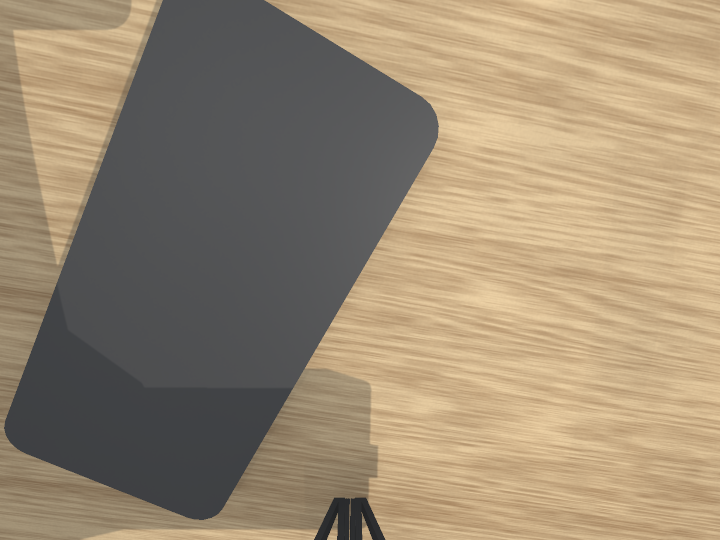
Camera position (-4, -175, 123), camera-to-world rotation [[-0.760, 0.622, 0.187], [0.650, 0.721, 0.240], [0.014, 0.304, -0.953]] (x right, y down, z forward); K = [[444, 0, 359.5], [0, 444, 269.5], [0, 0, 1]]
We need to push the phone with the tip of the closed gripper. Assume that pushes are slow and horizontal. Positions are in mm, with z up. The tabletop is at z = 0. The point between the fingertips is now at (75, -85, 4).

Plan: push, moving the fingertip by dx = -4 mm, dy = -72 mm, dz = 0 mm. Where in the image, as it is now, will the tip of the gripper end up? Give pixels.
(202, 349)

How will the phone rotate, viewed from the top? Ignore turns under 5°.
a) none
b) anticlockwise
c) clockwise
c
